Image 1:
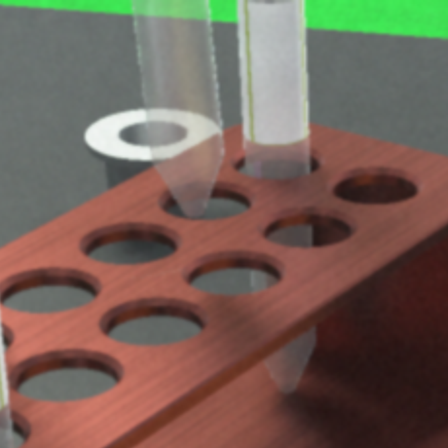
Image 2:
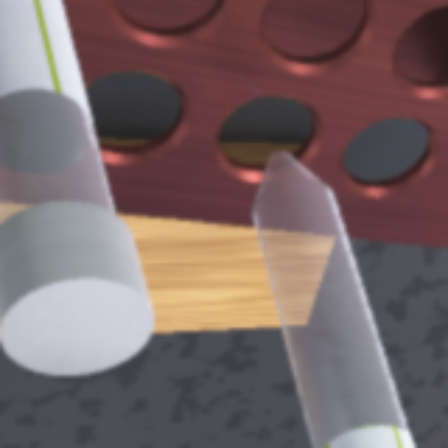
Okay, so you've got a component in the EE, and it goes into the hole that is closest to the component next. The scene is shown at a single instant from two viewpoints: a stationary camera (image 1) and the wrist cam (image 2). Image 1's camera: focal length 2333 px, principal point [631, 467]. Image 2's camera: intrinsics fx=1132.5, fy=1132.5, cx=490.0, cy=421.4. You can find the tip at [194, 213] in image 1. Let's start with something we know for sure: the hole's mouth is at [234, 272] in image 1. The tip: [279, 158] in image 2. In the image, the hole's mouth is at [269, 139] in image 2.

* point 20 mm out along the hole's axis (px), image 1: [227, 153]
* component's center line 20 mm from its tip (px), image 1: [180, 93]
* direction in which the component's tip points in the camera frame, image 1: [0.00, 0.84, 0.55]
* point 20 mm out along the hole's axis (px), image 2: [305, 238]
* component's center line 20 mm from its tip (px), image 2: [309, 263]
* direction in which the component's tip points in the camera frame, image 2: [-0.29, -0.79, 0.53]
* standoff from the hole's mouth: 9.9 mm
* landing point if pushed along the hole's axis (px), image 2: [261, 110]
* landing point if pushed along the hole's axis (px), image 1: [197, 271]
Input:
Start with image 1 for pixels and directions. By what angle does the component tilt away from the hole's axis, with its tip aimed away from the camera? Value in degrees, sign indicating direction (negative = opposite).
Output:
3
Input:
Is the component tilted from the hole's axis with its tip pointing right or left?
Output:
right
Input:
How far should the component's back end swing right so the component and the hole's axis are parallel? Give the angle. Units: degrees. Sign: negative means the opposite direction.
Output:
3
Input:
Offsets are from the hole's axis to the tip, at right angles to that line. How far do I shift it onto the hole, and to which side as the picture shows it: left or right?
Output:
5.6 mm to the right
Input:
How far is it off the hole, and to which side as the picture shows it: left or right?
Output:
5.6 mm to the left
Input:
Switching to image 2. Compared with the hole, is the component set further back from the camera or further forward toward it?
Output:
Further forward
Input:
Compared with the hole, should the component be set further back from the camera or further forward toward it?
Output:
Further back
